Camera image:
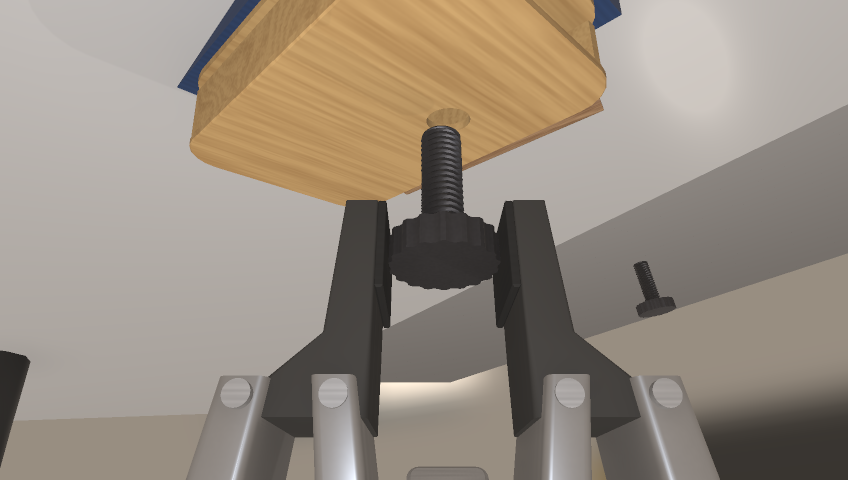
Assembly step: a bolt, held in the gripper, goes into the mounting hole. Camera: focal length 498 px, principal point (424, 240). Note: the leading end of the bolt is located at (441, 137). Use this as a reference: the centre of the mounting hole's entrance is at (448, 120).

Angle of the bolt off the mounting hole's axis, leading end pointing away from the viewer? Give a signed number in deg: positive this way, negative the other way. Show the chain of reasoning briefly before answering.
If it were straight, the bolt would be seen about 60° from end-on
It's seen about 49° from end-on
Its rear end leans 60 - 49 = 11° toward the viewer, so its leading end points away from the viewer
So: 11
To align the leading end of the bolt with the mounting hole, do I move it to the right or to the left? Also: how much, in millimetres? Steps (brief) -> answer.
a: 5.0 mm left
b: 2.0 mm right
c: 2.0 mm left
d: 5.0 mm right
Leading end at (441, 137), mounting hole at (448, 120)
Gap along the axis ≈ 5.3 mm
Pushed straight in, it lands at (440, 119)
Its miss has a component of 8.0 px to the left
Scale that way ≈ 4.0 px/mm
Offset = 8.0 / 4.0 = 2.0 mm
So: b
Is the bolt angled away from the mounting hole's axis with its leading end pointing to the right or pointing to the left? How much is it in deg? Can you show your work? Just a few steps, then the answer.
Leading end at (441, 137)
30 mm back along its center line: (443, 245)
If it were straight, that would be at (445, 254)
The difference has a component of 1.9 px to the left
At about 4.51 px/mm, that's 1.9 / 4.51 = 0.4 mm
Its rear end leans asin(0.4 / 30) = 1° that way, so its leading end points to the right
So: right, 1°
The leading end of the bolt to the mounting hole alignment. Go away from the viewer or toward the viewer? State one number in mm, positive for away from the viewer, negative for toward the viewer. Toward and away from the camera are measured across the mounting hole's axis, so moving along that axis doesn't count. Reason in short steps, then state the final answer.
Leading end at (441, 137), mounting hole at (448, 120)
Gap along the axis ≈ 5.3 mm
Pushed straight in, it lands at (440, 119)
Its miss has a component of 1.9 px toward the viewer
Scale that way ≈ 2.18 px/mm
Offset = 1.9 / 2.18 = 0.9 mm
So: 0.9
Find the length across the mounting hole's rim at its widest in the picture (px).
44 px
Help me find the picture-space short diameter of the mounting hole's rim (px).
24 px
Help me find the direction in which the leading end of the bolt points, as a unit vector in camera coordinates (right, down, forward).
[0.00, -0.87, 0.49]
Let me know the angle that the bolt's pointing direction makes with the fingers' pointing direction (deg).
0°
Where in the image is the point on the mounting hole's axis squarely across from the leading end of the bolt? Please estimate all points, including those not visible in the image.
(449, 139)
